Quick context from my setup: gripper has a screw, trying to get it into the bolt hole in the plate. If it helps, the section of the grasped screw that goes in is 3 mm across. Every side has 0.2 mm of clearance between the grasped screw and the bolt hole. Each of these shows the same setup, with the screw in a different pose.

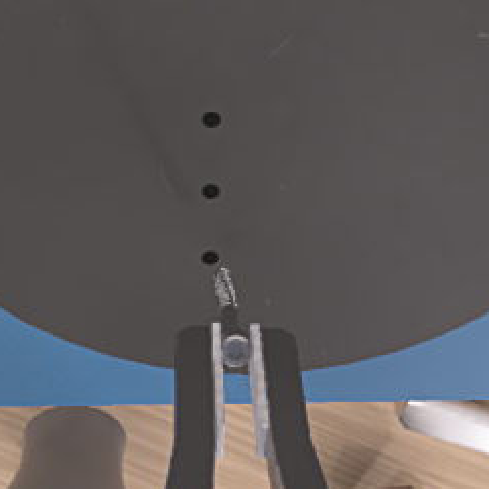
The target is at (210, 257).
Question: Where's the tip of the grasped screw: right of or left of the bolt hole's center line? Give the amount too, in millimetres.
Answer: right, 2.0 mm

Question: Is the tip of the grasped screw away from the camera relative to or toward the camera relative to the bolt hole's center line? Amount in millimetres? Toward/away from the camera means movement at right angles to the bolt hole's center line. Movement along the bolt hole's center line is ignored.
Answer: toward, 1.2 mm

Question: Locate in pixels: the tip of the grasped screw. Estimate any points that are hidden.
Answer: (222, 275)

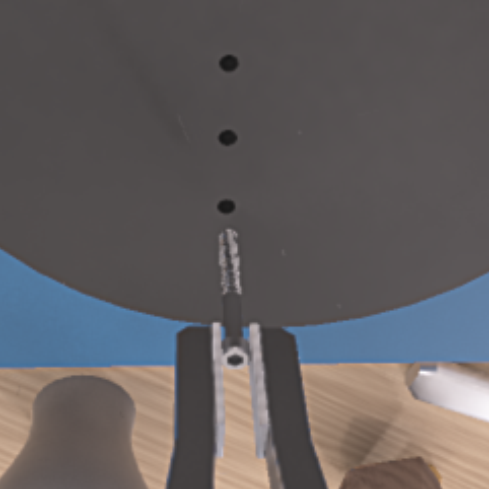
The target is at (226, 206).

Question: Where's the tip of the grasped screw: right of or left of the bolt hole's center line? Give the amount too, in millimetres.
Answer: left, 0.1 mm

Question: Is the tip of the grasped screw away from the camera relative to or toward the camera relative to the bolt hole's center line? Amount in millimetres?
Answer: toward, 0.1 mm

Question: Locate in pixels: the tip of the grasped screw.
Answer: (227, 235)

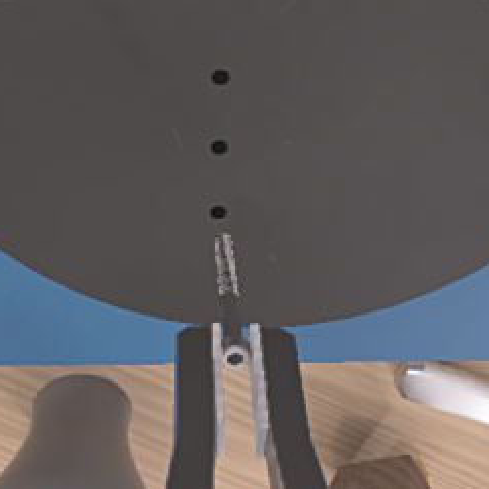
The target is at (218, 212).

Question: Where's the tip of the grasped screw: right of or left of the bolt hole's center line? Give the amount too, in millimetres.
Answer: right, 0.6 mm

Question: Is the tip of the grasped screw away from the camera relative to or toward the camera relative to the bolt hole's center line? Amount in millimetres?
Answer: toward, 5.4 mm

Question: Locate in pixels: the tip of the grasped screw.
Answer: (223, 239)

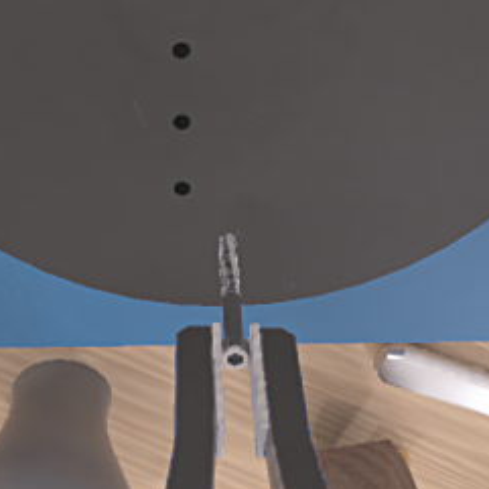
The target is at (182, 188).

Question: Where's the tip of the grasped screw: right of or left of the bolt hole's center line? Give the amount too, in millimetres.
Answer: right, 7.8 mm

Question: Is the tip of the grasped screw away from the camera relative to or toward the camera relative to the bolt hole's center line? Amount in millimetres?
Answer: toward, 0.2 mm

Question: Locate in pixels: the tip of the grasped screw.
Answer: (227, 239)

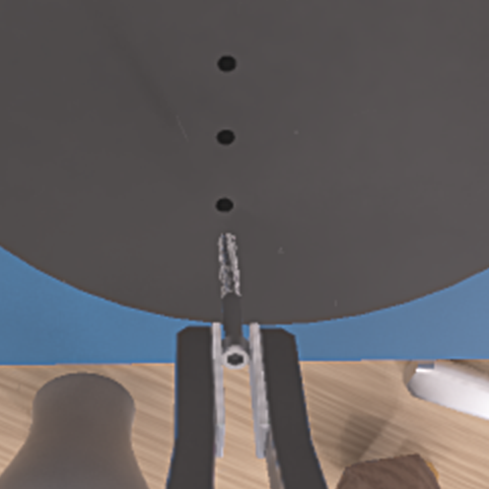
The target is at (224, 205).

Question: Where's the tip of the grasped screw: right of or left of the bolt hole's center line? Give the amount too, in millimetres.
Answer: 0.0 mm

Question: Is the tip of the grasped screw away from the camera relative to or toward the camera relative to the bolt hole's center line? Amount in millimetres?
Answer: 0.0 mm

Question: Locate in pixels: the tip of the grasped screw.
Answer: (226, 239)

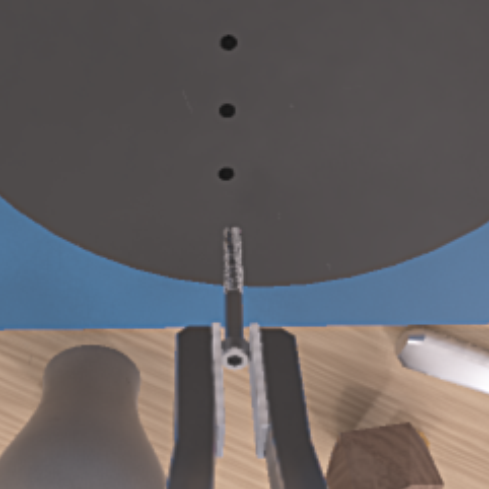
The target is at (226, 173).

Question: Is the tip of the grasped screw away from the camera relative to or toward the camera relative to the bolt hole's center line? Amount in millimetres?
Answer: toward, 4.7 mm

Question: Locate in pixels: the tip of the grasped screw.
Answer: (232, 232)
